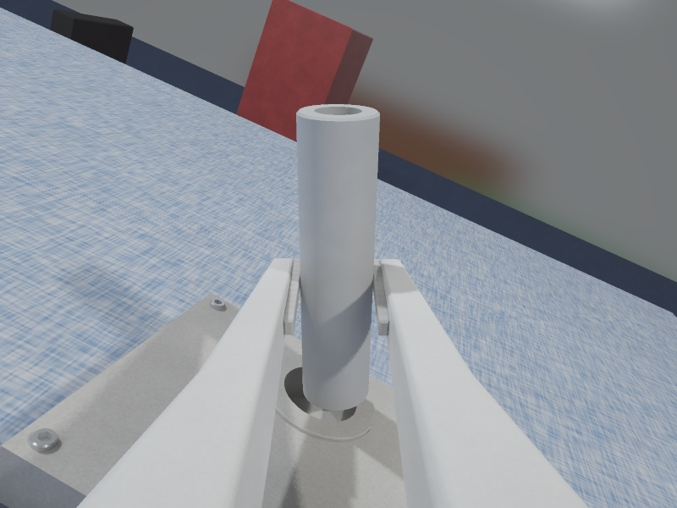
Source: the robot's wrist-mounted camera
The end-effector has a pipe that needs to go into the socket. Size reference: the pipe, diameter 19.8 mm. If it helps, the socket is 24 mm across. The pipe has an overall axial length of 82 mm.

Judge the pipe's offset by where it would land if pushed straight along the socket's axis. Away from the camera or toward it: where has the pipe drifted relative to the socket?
Toward it

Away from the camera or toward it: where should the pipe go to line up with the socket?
Away from it

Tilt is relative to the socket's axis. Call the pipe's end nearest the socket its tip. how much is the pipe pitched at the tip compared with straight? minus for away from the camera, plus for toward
-7°

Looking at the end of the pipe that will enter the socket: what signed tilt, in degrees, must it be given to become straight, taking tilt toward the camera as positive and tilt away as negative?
7°

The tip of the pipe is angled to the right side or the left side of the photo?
It is angled to the right side.

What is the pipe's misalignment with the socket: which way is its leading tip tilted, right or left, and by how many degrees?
Right, 20 degrees

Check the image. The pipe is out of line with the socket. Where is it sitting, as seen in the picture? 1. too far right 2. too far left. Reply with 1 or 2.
1

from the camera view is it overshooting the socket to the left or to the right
to the right

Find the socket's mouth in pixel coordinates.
(321, 392)

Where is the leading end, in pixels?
(335, 388)

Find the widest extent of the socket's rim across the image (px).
78

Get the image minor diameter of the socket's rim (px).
46

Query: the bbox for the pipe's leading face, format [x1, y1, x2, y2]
[302, 367, 368, 410]

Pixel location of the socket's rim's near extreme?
(309, 414)

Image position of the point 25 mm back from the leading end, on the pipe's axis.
(336, 317)

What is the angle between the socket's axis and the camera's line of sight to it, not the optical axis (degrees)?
54

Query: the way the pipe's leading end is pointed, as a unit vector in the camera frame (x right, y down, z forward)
[-0.01, 0.90, 0.43]

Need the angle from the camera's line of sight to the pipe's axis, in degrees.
51

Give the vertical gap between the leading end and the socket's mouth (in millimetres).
5

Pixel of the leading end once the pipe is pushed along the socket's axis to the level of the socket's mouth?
(329, 400)
